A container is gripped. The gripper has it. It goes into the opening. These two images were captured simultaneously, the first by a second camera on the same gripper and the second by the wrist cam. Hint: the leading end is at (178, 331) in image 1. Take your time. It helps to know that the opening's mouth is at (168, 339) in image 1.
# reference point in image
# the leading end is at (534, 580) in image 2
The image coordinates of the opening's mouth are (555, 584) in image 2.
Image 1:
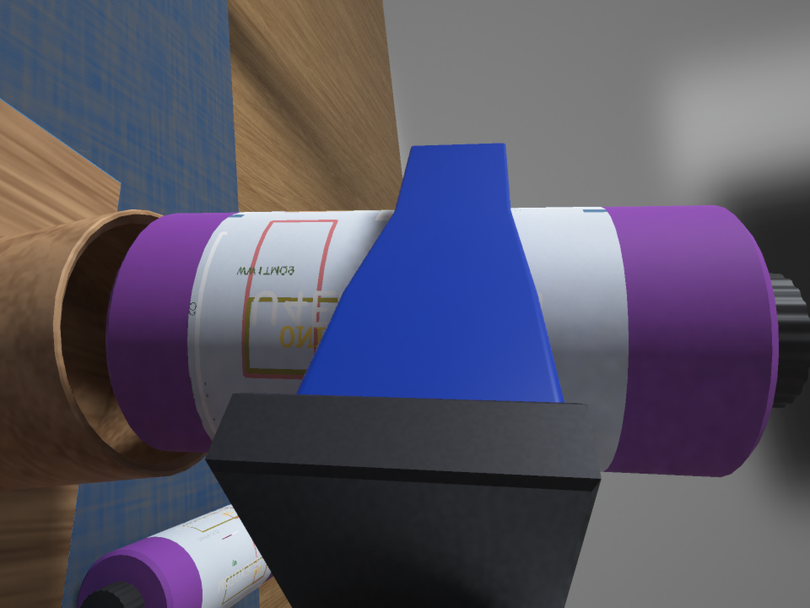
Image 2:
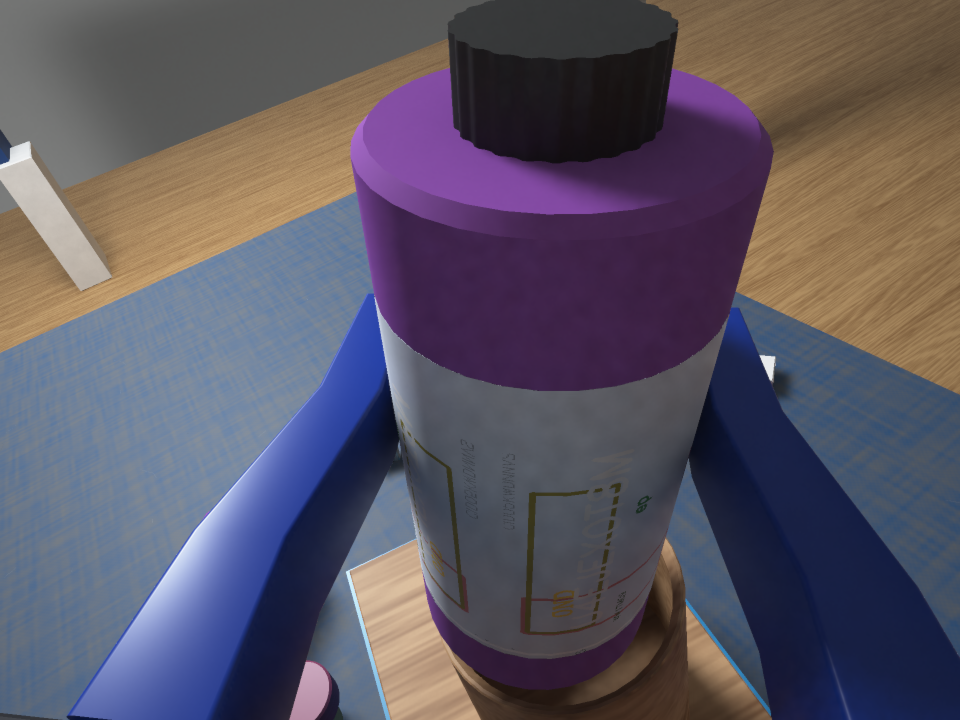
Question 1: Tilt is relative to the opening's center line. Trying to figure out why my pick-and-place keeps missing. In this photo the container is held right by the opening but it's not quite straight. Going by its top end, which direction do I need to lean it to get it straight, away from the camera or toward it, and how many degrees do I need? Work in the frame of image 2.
Away from the camera, 5°
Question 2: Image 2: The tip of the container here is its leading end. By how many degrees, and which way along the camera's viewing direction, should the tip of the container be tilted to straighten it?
5° toward the camera
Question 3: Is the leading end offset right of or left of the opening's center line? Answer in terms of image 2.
left
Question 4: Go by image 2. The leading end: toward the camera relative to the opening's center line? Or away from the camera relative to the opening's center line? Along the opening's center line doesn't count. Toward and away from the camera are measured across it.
toward
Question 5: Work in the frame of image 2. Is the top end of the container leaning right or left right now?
Right
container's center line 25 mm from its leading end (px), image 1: (275, 332)
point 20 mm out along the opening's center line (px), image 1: (237, 329)
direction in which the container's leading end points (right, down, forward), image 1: [-0.99, -0.01, 0.14]
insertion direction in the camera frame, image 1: [-0.96, 0.15, 0.24]
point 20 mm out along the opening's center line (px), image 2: (544, 542)
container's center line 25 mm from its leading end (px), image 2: (537, 526)
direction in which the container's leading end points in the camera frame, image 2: [0.03, 0.74, 0.67]
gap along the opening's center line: 6.9 mm
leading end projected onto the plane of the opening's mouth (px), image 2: (538, 593)
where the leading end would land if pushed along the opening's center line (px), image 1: (154, 334)
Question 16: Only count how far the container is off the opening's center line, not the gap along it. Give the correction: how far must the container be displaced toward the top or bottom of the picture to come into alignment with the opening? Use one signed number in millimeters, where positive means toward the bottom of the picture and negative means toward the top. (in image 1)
+1.8 mm
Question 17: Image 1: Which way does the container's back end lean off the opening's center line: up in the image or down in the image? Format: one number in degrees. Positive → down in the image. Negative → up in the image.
9
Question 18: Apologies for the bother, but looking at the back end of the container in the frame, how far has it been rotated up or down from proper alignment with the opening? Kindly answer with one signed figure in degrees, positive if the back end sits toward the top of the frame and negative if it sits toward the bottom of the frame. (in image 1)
-9°
